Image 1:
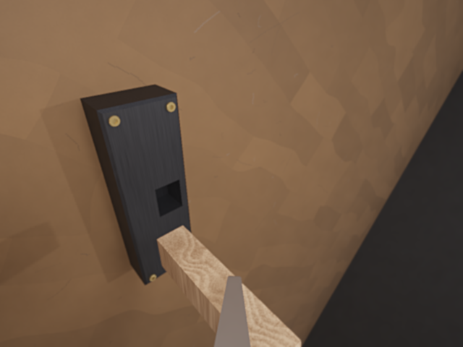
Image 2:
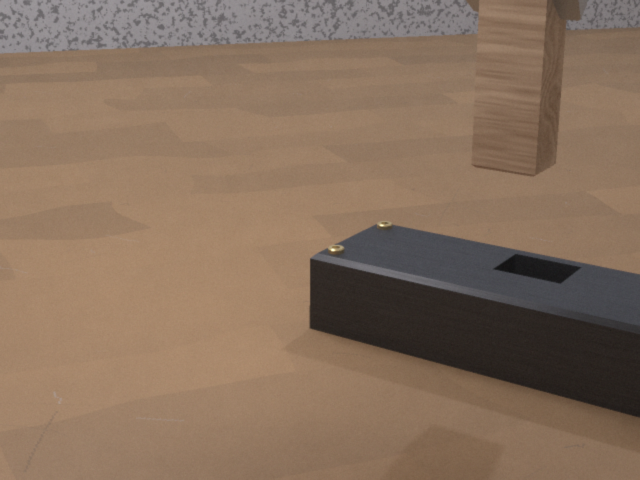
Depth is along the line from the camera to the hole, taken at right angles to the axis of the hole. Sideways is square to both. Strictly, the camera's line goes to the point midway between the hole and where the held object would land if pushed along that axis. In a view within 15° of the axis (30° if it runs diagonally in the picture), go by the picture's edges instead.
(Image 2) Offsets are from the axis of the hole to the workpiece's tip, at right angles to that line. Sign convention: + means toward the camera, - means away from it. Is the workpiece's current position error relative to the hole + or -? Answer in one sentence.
The error is +.
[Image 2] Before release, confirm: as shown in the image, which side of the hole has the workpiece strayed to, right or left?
Left
